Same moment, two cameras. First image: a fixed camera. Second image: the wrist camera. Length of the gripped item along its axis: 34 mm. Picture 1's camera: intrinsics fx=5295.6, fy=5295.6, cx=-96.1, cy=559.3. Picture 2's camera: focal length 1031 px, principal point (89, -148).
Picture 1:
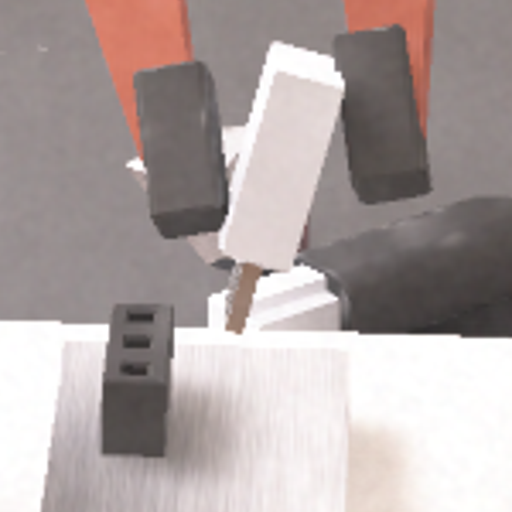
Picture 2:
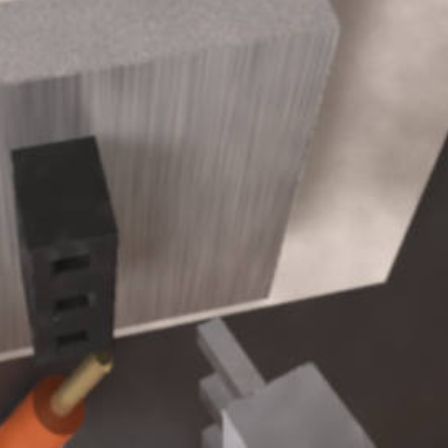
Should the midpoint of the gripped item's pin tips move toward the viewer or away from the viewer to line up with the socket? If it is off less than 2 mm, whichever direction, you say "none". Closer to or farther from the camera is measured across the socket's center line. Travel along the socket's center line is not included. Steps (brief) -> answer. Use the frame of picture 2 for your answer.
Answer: Picture 2: leading end at (210, 383), socket at (74, 306)
Picture 1: leading end at (232, 320), socket at (138, 341)
Let g be the gap along the axis, d the offset away from picture 2's camera, and s the offset to the right in picture 2
s ≈ 11.1 mm
In picture 2 it looks 9.6 mm out along the axis: 0.92 g + 0.4 d - 0.02 s = 9.6
In picture 1 it looks 3.0 mm out along the axis: 0.91 g - 0.42 d + 0.04 s = 3.0
Solving: g = 6.9 mm, d = 8.8 mm
Answer: toward
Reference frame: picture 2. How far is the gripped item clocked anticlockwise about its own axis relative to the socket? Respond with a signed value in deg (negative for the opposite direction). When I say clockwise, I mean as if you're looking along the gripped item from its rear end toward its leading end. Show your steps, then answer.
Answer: Across its leading end, its midline runs from (199, 388) to (220, 377)
Matched to the socket, that would run from (199, 388) to (220, 377)
So it's rolled about 0°
Answer: 0
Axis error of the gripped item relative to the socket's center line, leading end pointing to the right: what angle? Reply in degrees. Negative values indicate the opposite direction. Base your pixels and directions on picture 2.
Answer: -16
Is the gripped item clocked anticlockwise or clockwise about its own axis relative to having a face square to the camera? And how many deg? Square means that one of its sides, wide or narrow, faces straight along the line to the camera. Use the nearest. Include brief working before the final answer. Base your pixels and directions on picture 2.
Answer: Across its leading end, its midline runs from (199, 388) to (220, 377)
Square to the camera, that would run from (200, 390) to (219, 375)
So it's rolled about 19° clockwise
Answer: clockwise, 19°
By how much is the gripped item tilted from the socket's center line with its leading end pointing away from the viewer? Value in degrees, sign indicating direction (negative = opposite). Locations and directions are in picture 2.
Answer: 13
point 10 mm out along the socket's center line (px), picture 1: (140, 271)
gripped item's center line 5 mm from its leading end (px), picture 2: (237, 426)
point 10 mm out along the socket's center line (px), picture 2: (95, 415)
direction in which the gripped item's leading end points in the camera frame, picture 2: [-0.43, -0.40, 0.81]
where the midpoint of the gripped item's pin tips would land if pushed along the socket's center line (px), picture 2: (191, 314)
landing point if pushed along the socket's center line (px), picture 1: (231, 368)
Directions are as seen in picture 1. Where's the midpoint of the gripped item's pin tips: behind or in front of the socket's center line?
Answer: in front
